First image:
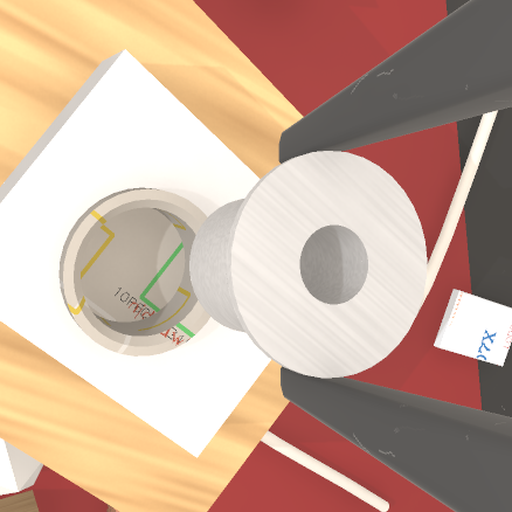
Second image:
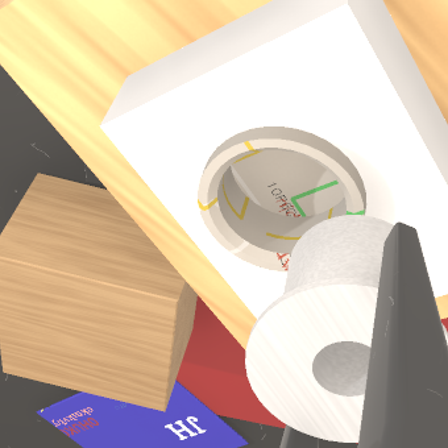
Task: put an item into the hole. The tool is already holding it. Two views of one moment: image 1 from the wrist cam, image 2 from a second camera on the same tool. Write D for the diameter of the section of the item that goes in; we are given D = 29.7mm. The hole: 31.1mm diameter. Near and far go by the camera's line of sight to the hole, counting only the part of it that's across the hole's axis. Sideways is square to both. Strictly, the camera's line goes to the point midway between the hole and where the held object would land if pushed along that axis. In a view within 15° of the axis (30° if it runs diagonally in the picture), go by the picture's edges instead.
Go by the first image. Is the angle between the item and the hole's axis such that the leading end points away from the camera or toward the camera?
Away
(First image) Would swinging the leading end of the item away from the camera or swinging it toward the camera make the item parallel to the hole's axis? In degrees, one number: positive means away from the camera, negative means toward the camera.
-4
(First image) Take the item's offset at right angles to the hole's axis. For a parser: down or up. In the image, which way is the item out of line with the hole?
up
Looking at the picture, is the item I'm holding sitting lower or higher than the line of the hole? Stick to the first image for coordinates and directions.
higher
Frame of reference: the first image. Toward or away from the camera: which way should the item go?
Toward the camera
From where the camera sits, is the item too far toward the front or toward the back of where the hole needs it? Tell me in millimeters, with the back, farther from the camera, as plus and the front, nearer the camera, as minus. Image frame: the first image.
+16 mm
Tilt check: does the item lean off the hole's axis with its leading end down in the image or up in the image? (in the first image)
Down
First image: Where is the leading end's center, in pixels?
[251, 265]
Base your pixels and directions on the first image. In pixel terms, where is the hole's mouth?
[147, 274]
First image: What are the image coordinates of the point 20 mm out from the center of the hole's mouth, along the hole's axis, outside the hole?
[176, 290]
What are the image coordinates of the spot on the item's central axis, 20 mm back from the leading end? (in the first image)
[297, 265]
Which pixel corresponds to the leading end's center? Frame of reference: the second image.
[354, 272]
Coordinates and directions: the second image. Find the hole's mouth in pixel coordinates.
[279, 210]
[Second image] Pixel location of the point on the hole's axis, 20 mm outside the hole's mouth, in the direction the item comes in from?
[264, 267]
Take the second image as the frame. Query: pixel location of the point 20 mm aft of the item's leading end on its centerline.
[351, 327]
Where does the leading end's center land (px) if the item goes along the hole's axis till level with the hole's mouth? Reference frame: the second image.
[362, 228]
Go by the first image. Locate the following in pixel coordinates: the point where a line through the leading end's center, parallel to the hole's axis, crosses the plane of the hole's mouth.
[224, 255]
